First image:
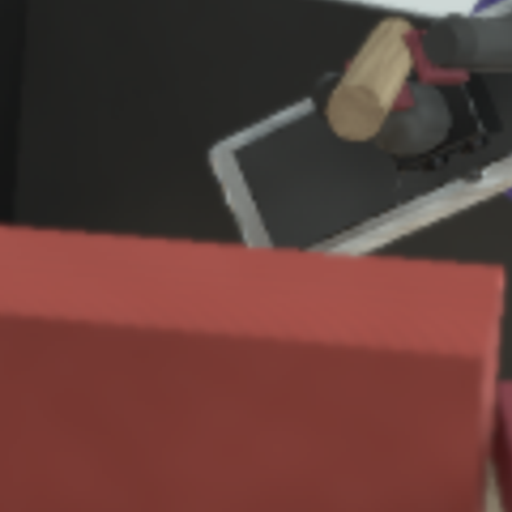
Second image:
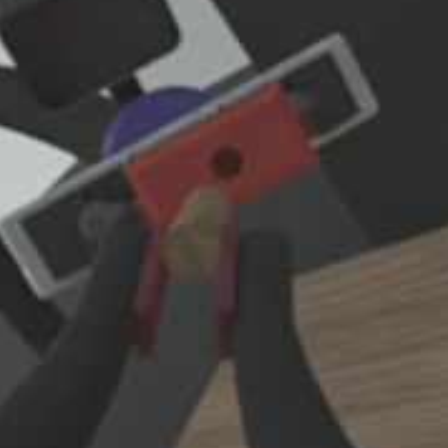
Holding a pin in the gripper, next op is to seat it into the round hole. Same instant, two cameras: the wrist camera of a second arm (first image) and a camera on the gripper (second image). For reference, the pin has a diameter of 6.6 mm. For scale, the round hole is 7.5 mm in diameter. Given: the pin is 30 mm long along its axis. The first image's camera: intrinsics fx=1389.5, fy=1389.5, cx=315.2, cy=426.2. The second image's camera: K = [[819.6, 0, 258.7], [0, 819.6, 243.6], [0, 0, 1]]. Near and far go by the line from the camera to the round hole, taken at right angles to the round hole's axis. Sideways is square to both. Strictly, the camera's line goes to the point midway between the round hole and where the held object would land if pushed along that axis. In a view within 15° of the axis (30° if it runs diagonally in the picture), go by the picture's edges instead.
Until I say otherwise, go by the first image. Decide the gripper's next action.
It's lined up and straight, so push it straight in.
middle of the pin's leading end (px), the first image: [355, 112]
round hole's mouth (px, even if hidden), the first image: [216, 356]
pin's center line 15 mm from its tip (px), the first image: [376, 75]
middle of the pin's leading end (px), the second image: [208, 208]
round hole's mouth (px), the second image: [227, 164]
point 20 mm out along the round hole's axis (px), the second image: [222, 175]
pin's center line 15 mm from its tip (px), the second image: [201, 227]
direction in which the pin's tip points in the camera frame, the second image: [0.01, -0.20, 0.98]
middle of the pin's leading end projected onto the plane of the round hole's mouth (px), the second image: [227, 164]
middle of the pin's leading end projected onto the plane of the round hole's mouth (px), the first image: [216, 355]
